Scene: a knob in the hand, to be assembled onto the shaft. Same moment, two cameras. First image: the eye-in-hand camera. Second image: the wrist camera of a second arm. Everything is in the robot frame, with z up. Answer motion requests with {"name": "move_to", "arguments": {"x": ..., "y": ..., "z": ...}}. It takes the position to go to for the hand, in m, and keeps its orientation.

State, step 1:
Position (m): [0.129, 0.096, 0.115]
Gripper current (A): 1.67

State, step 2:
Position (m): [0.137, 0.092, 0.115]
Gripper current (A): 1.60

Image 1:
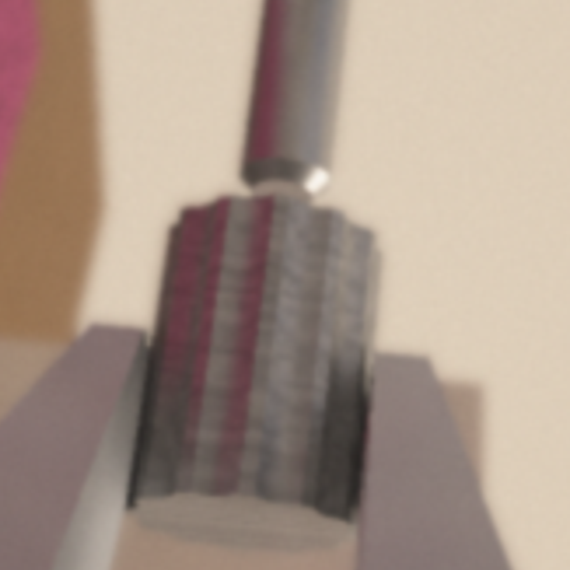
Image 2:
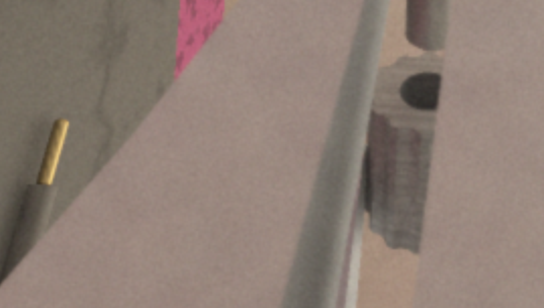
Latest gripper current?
1.60 A
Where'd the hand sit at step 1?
[0.129, 0.096, 0.115]
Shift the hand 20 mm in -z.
{"name": "move_to", "arguments": {"x": 0.137, "y": 0.092, "z": 0.095}}
